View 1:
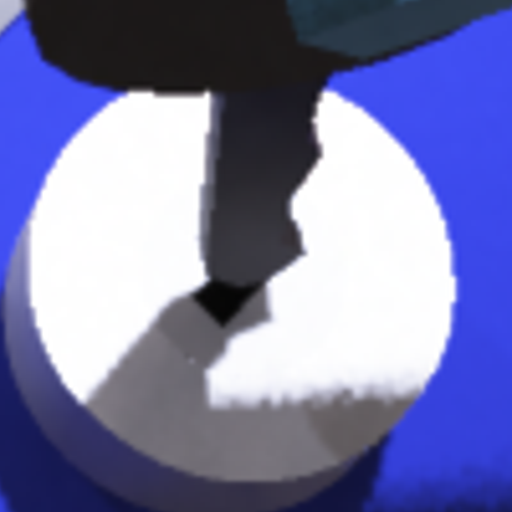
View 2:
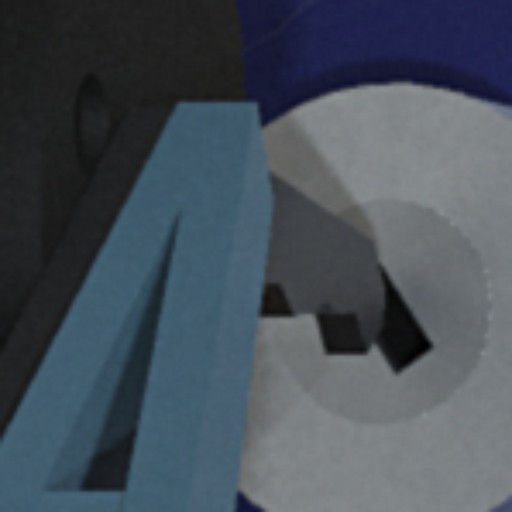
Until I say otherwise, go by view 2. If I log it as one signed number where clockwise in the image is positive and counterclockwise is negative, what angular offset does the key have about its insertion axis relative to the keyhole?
35°
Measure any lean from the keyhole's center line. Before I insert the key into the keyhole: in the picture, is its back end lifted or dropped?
Lifted
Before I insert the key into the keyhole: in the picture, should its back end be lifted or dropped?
Dropped
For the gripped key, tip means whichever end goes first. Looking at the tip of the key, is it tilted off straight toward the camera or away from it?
Away
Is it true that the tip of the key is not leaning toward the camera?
Yes
